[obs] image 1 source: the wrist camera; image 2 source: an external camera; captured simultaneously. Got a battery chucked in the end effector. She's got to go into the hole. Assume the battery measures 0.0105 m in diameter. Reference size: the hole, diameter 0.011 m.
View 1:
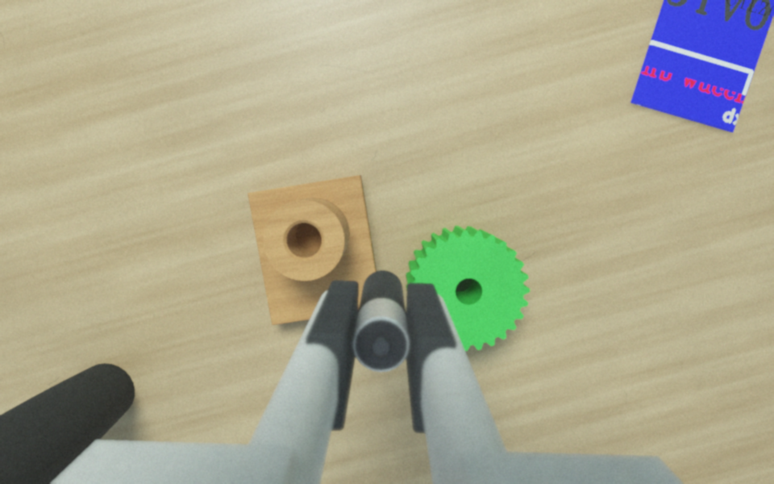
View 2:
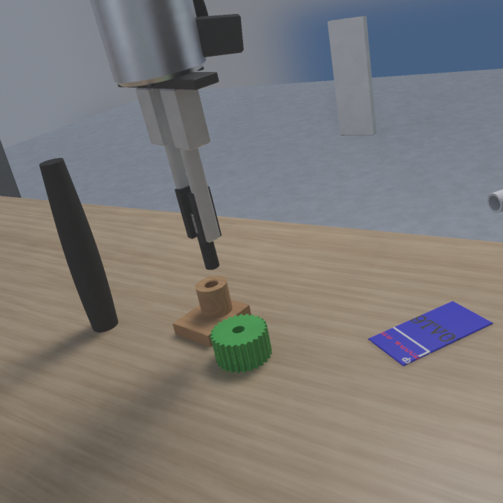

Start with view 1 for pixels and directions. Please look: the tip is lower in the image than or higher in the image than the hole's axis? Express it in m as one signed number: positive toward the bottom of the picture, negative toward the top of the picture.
+0.0101

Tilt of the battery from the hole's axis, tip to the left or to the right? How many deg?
0 degrees

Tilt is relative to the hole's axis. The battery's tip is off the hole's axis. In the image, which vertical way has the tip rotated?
Up

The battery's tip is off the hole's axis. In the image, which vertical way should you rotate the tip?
Down
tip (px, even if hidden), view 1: (382, 289)
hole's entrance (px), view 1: (303, 240)
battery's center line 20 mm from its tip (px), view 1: (382, 309)
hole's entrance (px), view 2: (210, 283)
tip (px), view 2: (212, 266)
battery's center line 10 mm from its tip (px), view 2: (209, 254)
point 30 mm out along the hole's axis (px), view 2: (202, 249)
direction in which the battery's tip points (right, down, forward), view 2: [0.20, 0.88, 0.43]
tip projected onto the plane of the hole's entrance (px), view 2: (219, 297)
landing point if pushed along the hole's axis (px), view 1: (383, 272)

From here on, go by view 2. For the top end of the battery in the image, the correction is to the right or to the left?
right

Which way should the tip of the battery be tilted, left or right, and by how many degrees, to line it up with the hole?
Left, 2 degrees
